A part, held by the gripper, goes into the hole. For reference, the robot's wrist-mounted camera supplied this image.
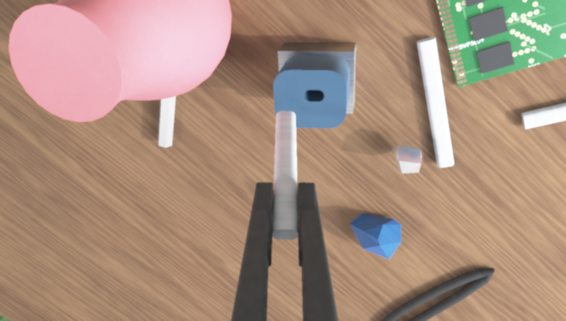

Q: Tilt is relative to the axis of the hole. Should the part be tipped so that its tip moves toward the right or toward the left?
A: Its tip should move toward the right.
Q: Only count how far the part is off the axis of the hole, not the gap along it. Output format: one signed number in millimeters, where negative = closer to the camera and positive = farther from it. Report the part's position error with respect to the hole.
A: 9
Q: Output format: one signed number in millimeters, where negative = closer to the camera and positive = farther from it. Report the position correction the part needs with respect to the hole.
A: -9
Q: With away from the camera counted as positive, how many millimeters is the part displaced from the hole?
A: 9 mm
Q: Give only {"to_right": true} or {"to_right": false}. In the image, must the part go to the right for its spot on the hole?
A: {"to_right": true}
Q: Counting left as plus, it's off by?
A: 7 mm
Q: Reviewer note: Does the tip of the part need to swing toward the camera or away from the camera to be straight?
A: The tip needs to swing 6.6° away from the camera.
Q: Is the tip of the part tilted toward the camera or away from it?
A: toward
